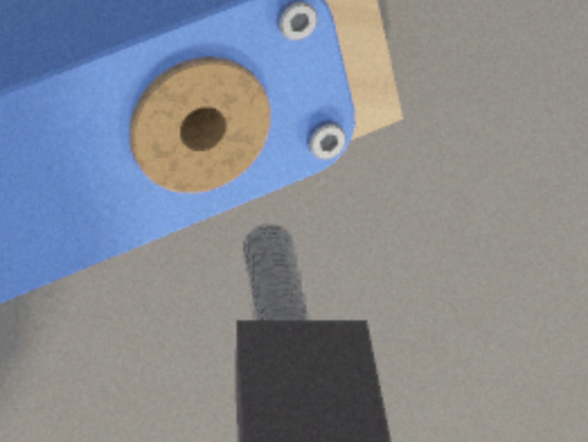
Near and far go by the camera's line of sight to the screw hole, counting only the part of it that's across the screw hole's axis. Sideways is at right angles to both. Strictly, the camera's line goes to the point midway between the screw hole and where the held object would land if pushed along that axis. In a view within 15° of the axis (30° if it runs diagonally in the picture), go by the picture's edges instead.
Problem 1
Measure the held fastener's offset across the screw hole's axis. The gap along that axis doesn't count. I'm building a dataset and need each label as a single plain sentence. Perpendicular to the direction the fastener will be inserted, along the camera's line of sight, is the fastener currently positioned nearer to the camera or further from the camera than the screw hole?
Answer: It is positioned nearer to the camera.
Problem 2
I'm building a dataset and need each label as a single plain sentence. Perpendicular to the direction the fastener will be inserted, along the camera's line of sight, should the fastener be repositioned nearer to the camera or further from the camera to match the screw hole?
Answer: It should be repositioned further from the camera.
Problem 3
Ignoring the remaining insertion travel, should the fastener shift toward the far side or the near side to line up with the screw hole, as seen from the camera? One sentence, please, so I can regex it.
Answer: It should shift toward the far side.
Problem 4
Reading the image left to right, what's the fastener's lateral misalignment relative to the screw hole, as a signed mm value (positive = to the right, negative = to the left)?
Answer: -1.6 mm
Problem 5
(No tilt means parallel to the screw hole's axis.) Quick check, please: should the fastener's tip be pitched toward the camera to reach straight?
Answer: Yes
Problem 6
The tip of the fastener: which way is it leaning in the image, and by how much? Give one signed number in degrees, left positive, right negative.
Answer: -13°
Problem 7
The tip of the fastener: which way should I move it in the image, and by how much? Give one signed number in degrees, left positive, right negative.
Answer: 13°
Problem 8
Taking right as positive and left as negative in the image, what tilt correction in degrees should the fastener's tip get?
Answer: -13°
